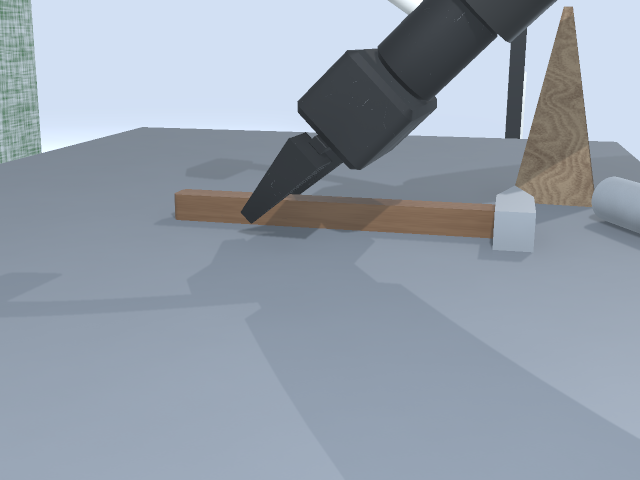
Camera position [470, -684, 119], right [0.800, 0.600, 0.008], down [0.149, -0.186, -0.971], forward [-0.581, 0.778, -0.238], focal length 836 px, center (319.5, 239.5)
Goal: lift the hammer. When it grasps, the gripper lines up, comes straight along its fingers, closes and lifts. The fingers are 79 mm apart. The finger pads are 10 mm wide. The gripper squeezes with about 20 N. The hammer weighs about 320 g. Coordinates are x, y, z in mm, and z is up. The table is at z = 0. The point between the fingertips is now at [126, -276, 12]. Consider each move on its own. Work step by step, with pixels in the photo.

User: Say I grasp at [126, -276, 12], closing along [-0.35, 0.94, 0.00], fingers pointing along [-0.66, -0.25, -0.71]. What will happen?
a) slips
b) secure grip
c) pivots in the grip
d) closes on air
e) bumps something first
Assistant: Open fingertips: [248, 216] and [289, 193]
Their height above the table: 12 mm
Way in: clear.
The fingers overlap it by 13 mm from their tips.
Width at the pads: 20 mm
Once gripped, the pads press on it head-on.
Weight: about 320 g
Center of mass: [488, 217]
That's more twist than the pads can resist.
Answer: c

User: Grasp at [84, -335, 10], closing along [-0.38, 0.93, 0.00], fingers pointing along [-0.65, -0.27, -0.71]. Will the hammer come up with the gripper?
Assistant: Open fingertips: [128, 226] and [184, 201]
Their height above the table: 10 mm
Way in: a finger hits the hammer at [205, 191].
Answer: No.
